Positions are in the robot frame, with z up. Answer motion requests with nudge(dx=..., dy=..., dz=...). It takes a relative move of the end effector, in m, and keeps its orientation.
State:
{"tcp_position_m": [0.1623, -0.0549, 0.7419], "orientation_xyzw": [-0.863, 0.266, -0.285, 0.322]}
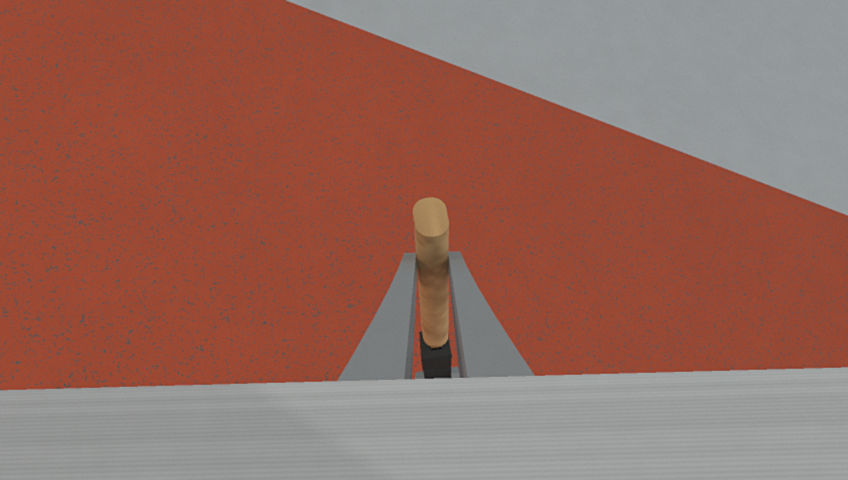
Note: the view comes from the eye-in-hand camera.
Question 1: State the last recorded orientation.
[-0.863, 0.266, -0.285, 0.322]
